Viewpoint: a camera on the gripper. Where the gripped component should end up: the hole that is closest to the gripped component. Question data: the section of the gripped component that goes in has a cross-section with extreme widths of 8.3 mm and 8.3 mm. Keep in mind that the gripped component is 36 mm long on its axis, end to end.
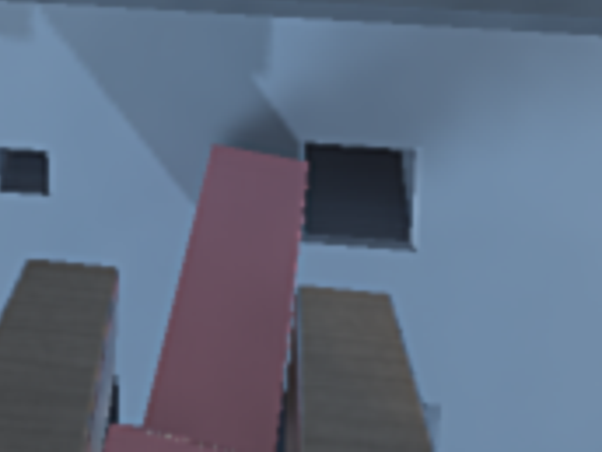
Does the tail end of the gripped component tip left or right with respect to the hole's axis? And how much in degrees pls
left, 4 degrees

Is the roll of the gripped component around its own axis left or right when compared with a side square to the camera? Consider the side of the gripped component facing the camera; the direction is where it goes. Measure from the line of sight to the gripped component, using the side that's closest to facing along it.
left

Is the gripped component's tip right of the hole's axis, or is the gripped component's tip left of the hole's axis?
left

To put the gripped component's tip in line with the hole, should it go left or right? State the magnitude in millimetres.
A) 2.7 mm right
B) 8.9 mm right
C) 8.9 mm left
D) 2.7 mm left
B

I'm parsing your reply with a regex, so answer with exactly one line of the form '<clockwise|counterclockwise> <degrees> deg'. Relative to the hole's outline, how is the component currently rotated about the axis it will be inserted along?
clockwise 4 deg

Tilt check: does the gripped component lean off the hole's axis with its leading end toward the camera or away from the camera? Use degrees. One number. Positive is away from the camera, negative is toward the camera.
1

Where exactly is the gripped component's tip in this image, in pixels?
x=256, y=194

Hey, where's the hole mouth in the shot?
x=358, y=196

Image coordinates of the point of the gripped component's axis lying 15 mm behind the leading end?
x=226, y=361

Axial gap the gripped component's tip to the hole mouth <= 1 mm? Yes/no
yes

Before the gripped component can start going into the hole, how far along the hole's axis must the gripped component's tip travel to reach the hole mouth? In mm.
0.5 mm

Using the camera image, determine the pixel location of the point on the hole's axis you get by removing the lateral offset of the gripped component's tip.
x=359, y=202

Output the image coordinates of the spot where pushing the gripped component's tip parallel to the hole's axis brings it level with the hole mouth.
x=256, y=188

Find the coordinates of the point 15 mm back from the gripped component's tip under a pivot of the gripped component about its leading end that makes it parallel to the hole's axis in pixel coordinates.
x=242, y=366
